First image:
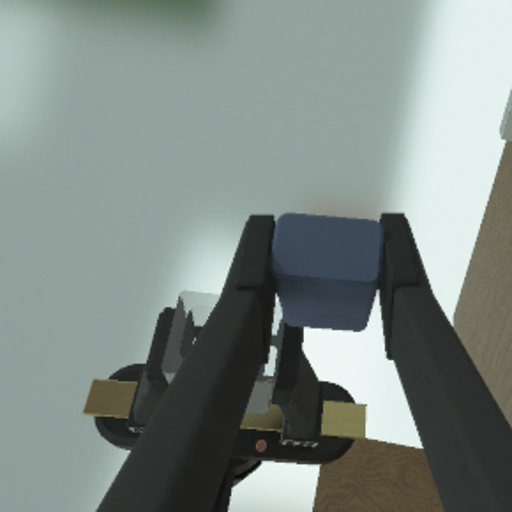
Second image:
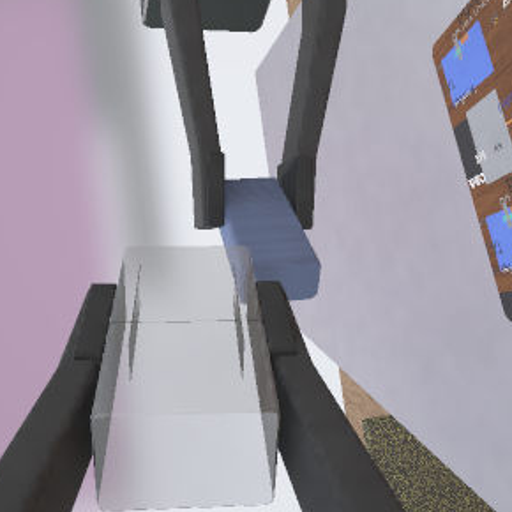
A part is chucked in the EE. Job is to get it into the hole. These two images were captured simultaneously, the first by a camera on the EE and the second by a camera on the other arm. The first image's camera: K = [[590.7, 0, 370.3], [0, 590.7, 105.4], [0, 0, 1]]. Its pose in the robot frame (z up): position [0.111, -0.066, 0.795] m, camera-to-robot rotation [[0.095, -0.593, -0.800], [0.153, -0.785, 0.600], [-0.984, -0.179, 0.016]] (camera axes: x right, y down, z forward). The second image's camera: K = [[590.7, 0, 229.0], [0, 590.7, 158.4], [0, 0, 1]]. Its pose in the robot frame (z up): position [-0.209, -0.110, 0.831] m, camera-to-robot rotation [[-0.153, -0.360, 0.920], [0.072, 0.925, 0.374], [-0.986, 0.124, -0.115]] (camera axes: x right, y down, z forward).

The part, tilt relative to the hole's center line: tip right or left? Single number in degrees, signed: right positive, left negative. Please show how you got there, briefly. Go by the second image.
Tip at [281, 284]
50 mm back along its center line: [246, 198]
If it were straight, that would be at [261, 208]
The difference has a component of 13.4 px left
At about 2.68 px/mm, that's 13.4 / 2.68 = 5.0 mm
Its rear end leans asin(5.0 / 50) = 6° that way, so its tip points right
Answer: 6
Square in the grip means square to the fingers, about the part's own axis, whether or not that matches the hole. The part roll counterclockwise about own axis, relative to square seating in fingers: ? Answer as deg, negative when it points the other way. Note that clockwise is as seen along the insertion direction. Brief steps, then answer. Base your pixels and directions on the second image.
Across its tip, its midline runs from [243, 287] to [317, 281]
Square in the fingers, that would run from [244, 284] to [317, 284]
So it's rolled about 6° clockwise
Answer: -6
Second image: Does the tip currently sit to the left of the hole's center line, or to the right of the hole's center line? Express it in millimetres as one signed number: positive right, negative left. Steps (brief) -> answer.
Tip at [281, 284], hole at [186, 284]
Gap along the axis ≈ 12.7 mm
Pushed straight in, it lands at [287, 310]
Its miss has a component of 96.6 px right
Scale that way ≈ 3.68 px/mm
Offset = 96.6 / 3.68 = 26.2 mm
Answer: 26.2
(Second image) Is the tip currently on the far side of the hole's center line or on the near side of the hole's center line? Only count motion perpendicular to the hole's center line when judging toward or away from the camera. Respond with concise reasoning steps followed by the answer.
The second image: tip at [281, 284], hole at [186, 284]
The first image: tip at [327, 303], hole at [227, 335]
Let g be the gap along the axis, d the offset away from the second image's camera, and s the offset to the right in the second image
s ≈ 26.3 mm
In the second image it looks -0.3 mm out along the axis: 0.55 g - 0.82 d + 0.12 s = -0.3
In the first image it looks 5.0 mm out along the axis: 0.25 g + 0.9 d - 0.37 s = 5.0
Solving: g = 12.8 mm, d = 12.8 mm
Answer: Far side
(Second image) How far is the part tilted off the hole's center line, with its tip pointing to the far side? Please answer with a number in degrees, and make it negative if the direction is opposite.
6
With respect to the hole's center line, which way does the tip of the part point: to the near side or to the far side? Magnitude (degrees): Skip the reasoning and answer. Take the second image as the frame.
Far side, 6 deg
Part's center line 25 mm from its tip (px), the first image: [327, 280]
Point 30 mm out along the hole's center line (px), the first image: [225, 304]
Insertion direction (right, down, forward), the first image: [-0.18, 0.57, 0.80]
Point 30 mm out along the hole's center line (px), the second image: [187, 230]
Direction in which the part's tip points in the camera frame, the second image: [0.18, 0.45, -0.88]
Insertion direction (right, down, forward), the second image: [0.07, 0.37, -0.93]
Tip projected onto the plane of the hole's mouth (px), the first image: [322, 315]
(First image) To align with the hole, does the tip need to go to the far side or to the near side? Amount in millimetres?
Near side, 10.1 mm
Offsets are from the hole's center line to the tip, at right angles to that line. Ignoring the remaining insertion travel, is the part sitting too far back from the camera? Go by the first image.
Yes.
